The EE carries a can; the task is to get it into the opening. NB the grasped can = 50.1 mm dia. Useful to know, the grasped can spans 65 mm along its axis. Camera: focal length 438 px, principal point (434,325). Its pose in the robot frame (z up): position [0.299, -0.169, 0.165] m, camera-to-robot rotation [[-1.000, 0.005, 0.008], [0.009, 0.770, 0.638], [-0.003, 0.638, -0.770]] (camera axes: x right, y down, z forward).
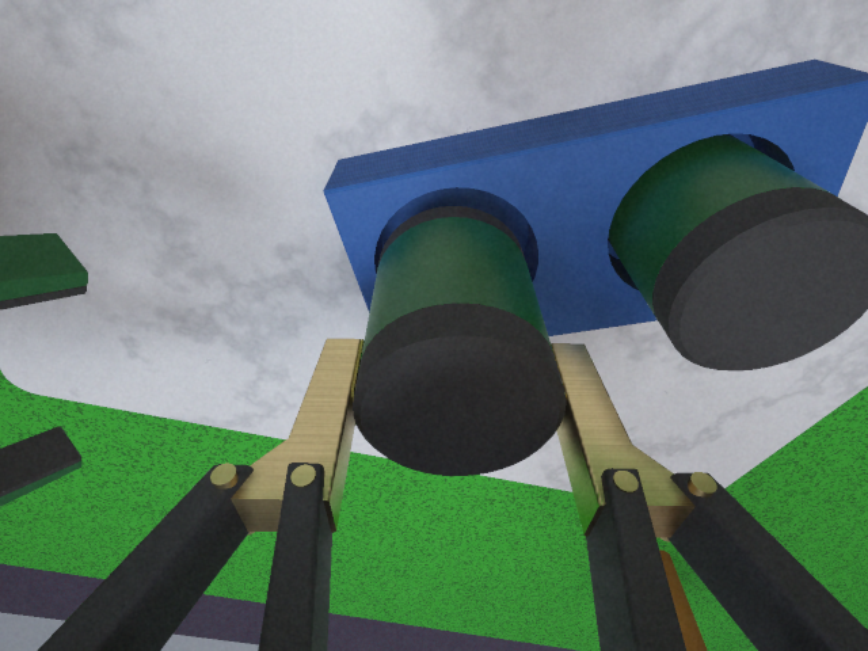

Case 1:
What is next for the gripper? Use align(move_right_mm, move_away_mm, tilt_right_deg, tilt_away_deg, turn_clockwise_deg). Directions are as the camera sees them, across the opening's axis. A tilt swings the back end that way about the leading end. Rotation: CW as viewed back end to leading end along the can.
align(1.8, -1.0, 0, 0, 0)

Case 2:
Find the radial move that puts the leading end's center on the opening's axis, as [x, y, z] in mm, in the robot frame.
[-1.7, -1.1, 0.0]

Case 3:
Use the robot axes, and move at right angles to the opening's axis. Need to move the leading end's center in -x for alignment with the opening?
yes

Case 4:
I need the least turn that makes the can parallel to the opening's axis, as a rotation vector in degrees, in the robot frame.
[0, 0, 0]

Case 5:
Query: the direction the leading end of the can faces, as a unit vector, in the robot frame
[0.00, 0.00, -1.00]
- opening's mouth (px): (456,266)
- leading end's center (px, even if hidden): (451,271)
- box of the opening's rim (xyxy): [374, 187, 538, 328]
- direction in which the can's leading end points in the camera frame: [0.00, -0.64, 0.77]
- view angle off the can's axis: 33°
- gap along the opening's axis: 1.3 mm
